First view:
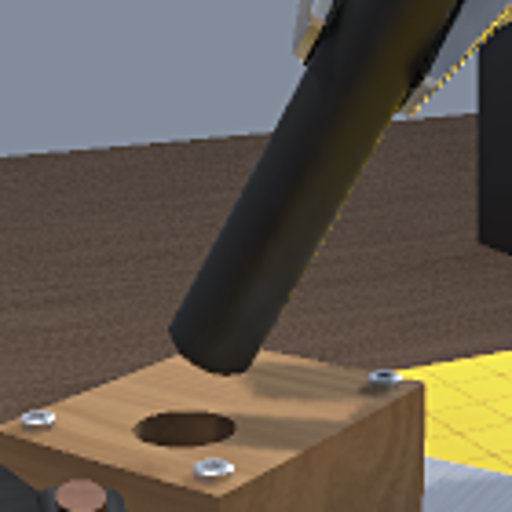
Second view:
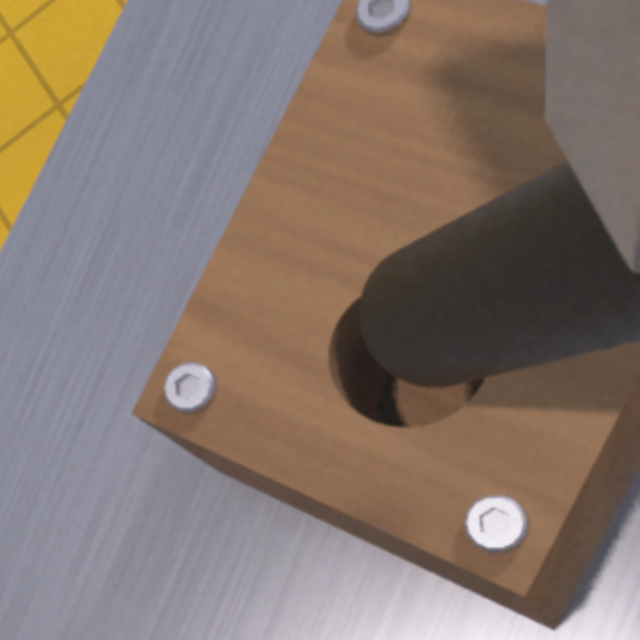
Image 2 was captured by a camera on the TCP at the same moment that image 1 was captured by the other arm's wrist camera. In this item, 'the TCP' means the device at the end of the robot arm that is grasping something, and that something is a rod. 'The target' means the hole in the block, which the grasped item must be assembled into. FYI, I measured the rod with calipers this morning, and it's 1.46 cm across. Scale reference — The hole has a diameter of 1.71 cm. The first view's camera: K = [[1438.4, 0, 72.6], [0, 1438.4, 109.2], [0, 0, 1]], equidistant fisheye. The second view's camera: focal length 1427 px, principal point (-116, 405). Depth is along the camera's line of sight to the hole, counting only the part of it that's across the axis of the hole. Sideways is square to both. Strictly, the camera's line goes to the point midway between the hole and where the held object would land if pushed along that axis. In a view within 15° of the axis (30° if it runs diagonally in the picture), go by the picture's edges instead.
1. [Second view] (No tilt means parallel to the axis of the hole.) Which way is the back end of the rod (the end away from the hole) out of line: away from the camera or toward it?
Toward it
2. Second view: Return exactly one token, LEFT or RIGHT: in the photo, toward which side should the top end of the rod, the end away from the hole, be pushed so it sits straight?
LEFT
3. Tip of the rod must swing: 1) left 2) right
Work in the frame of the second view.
2
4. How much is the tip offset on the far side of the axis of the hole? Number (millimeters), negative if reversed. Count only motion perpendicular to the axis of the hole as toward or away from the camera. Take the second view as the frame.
-2.1
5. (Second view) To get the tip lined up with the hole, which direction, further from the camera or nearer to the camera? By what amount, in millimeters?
further, 2.1 mm
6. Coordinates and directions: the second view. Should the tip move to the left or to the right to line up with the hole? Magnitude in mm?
left, 3.4 mm
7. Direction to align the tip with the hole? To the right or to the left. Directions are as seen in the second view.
left
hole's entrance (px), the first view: (184, 428)
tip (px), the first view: (206, 351)
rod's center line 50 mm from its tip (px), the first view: (352, 88)
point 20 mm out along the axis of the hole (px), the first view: (181, 311)
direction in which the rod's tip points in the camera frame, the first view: [-0.39, 0.83, 0.40]
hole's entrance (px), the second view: (408, 351)
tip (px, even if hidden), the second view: (427, 316)
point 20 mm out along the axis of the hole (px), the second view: (373, 298)
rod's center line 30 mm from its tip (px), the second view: (570, 262)
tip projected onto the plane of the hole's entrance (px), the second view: (447, 352)
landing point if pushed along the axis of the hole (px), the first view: (208, 430)
